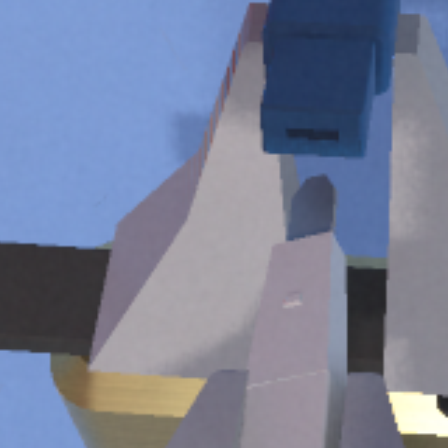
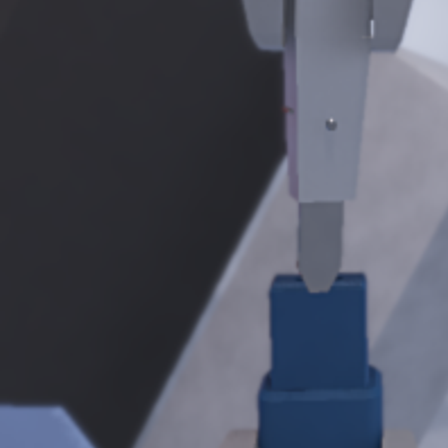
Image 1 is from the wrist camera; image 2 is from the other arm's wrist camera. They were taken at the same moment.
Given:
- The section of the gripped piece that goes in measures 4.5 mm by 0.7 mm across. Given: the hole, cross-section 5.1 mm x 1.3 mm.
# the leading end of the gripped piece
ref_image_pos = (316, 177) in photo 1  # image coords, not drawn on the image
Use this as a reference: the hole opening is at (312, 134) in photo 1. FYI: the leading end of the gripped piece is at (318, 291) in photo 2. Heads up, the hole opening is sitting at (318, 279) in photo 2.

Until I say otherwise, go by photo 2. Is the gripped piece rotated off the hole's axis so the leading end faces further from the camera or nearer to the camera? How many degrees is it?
further, 1°

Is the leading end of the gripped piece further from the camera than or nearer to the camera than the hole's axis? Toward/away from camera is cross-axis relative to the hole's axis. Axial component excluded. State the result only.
nearer

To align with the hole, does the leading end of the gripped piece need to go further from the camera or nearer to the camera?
further

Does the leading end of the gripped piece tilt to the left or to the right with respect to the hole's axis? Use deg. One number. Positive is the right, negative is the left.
-3

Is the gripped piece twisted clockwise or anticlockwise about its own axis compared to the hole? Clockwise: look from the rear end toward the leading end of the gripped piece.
anticlockwise
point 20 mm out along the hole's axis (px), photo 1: (282, 290)
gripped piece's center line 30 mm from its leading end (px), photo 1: (292, 434)
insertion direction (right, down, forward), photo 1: [0.04, -0.58, 0.81]
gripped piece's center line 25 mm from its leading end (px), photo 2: (327, 46)
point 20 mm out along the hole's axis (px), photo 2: (314, 92)
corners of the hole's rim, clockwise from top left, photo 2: (295, 278), (343, 277), (342, 280), (294, 281)
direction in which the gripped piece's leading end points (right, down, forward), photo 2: [-0.05, 0.99, 0.13]
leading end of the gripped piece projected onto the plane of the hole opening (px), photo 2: (318, 293)
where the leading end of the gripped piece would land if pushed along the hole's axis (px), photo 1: (316, 175)

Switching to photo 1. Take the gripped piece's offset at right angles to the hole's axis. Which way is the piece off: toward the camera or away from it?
Away from the camera, 5 mm.

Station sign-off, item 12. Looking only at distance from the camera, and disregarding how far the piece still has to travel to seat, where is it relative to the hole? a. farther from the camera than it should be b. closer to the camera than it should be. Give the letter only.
a
